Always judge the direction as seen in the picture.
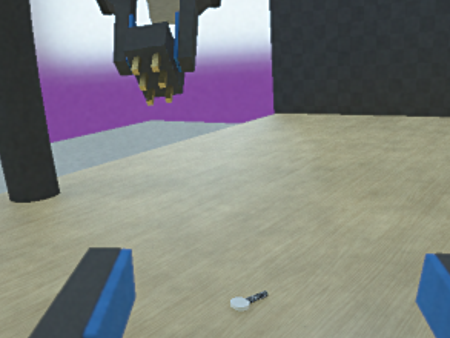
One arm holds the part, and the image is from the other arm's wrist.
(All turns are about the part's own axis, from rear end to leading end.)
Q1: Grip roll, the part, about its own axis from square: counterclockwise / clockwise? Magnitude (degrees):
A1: 6 degrees counterclockwise
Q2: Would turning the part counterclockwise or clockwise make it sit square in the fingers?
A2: clockwise
